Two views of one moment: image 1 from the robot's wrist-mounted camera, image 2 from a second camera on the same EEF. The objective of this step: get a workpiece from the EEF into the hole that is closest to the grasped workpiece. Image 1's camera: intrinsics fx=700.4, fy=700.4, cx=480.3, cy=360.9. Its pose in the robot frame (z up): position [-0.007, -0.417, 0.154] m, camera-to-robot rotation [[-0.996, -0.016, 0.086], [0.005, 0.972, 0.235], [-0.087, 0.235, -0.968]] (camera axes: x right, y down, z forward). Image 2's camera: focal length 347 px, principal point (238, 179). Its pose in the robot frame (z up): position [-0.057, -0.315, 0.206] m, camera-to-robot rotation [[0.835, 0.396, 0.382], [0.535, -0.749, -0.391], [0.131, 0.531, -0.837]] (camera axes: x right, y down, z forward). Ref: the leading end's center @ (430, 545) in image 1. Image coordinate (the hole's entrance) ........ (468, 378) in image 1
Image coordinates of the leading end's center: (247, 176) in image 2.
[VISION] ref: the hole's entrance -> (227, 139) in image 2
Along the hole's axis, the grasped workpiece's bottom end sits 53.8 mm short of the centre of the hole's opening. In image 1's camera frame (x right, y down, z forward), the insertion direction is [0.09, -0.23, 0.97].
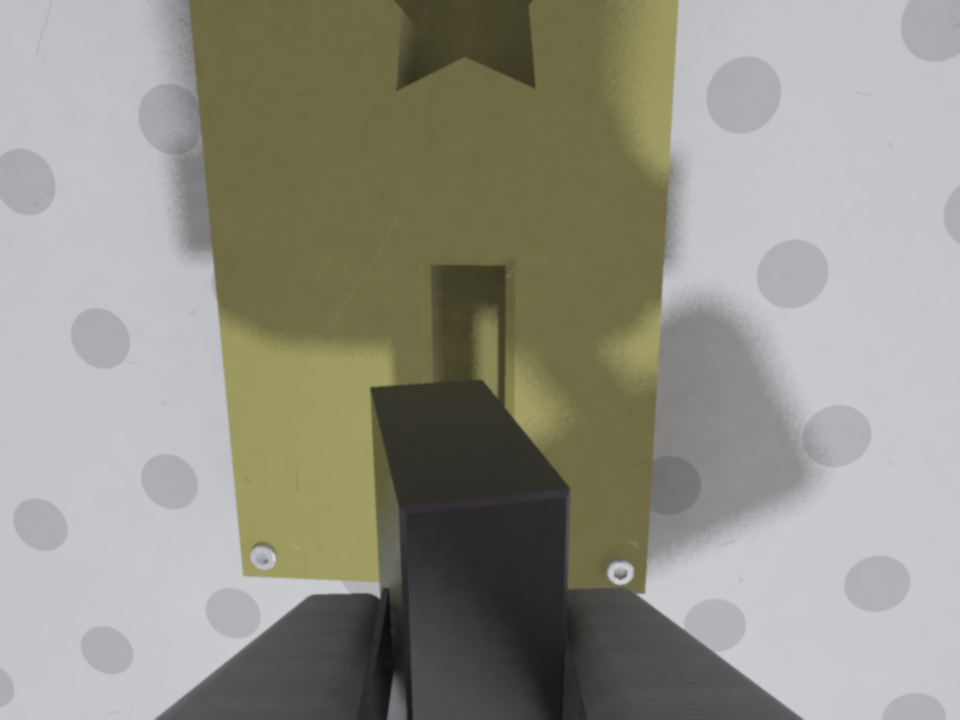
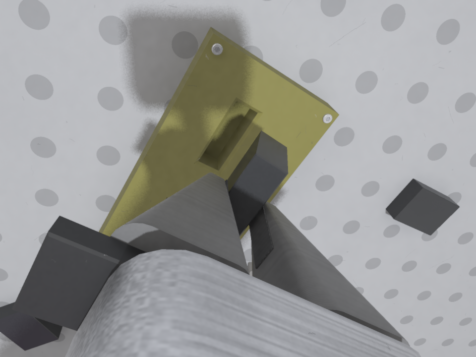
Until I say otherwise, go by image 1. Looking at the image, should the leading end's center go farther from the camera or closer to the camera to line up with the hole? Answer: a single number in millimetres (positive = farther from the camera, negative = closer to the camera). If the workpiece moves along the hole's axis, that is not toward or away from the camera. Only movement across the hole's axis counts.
-7

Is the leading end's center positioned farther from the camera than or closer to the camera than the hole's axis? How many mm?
farther, 7 mm
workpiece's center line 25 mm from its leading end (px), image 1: (470, 677)
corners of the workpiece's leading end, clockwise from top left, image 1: (373, 389), (477, 382), (479, 679), (387, 693)
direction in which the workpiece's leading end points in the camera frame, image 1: [-0.22, -0.25, 0.94]
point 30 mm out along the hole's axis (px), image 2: (233, 164)
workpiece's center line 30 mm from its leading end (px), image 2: (239, 206)
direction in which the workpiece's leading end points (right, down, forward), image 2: [0.12, -0.37, 0.92]
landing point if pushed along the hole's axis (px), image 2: (233, 128)
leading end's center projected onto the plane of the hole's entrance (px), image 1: (472, 414)
